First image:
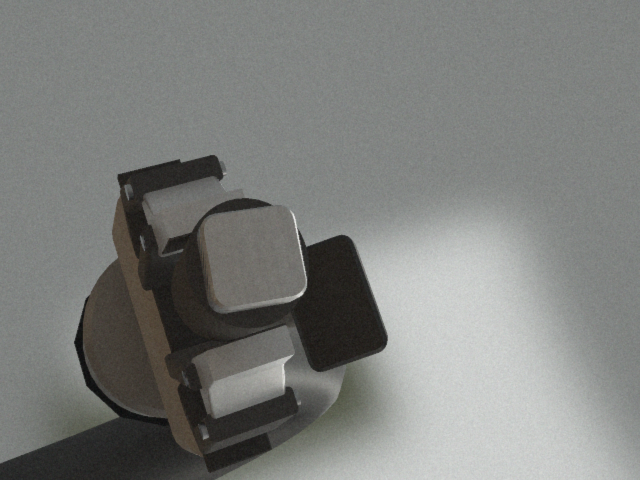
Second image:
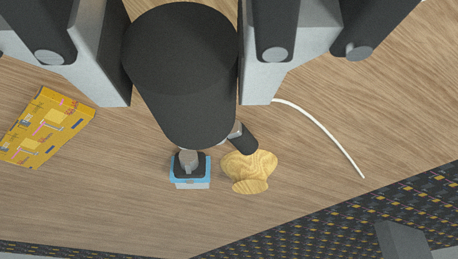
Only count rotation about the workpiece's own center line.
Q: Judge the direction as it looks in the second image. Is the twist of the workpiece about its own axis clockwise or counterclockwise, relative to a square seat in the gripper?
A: counterclockwise
